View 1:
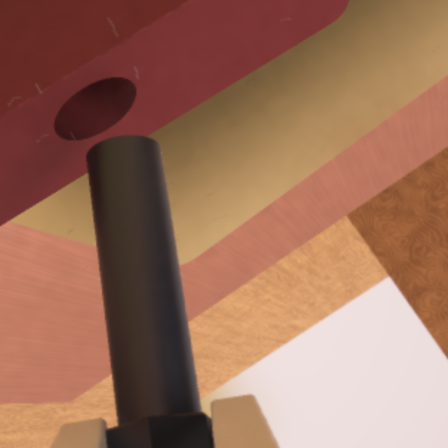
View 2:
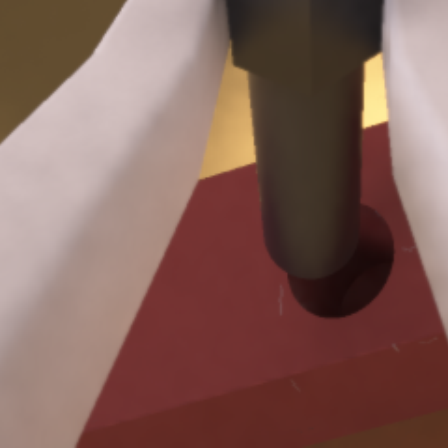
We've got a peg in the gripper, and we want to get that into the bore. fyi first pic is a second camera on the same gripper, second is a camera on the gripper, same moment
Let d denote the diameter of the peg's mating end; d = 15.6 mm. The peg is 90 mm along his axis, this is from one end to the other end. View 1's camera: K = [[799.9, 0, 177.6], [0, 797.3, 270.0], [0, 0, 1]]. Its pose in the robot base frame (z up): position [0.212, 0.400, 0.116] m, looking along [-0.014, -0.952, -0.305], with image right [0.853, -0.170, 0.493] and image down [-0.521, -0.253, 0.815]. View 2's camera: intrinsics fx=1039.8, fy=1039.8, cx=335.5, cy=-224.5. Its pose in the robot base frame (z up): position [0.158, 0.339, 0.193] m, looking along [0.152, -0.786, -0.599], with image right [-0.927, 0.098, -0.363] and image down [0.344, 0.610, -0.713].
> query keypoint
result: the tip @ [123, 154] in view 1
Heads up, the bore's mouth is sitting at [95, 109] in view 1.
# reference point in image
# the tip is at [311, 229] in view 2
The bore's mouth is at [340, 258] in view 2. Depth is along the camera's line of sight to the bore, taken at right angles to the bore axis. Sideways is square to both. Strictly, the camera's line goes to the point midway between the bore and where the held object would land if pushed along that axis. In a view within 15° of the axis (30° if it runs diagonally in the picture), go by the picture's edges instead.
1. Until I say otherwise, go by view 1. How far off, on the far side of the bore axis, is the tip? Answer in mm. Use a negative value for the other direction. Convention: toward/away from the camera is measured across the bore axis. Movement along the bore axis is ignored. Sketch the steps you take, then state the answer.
View 1: tip at [123, 154], bore at [95, 109]
View 2: tip at [311, 229], bore at [340, 258]
Let g be the gap along the axis, d the offset away from view 1's camera, and s the offset to the right in view 1
s ≈ 0.1 mm
In view 1 it looks 10.6 mm out along the axis: 0.86 g + 0.51 d = 10.6
In view 2 it looks -0.6 mm across the axis (right is positive): 0.52 d - 0.85 s = -0.6
Solving: g = 12.9 mm, d = -1.0 mm
Answer: -1.0
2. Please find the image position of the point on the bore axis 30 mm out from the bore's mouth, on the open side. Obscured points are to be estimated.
[164, 222]
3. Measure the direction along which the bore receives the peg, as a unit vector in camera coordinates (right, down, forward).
[-0.49, -0.81, 0.30]
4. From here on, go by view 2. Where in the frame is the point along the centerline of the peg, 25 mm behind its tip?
[308, 150]
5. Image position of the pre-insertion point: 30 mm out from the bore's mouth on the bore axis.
[269, 172]
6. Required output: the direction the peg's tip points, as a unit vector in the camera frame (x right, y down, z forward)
[0.00, 0.75, 0.66]
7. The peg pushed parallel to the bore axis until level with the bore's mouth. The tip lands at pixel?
[340, 263]
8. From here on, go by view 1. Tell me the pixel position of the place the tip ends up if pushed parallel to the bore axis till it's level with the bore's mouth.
[95, 107]
